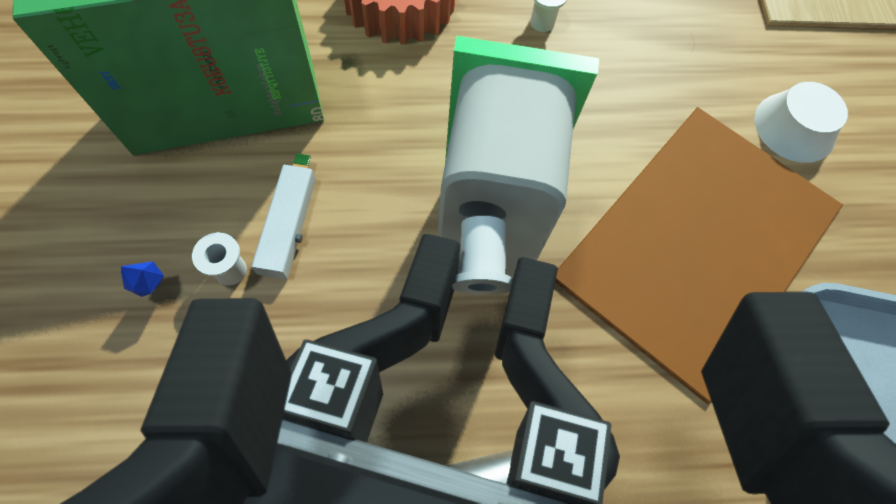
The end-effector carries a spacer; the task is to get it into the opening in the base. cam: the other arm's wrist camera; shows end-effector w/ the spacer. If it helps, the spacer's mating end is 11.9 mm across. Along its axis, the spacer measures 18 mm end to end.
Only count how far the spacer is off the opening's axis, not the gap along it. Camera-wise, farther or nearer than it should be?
Nearer
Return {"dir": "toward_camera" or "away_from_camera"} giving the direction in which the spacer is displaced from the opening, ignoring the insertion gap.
{"dir": "toward_camera"}
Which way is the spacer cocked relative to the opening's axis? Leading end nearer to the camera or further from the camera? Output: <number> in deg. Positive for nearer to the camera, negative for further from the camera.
4
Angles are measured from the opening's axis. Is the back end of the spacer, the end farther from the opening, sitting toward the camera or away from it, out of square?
Away from it
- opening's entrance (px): [482, 212]
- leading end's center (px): [483, 224]
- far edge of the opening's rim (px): [480, 223]
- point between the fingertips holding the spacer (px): [486, 269]
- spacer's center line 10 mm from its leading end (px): [482, 259]
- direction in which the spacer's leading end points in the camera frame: [0.04, -0.95, 0.32]
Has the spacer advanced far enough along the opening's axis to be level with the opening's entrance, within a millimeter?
no
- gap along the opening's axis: 6.0 mm
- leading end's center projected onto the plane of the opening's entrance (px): [486, 204]
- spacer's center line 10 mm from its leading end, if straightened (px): [478, 257]
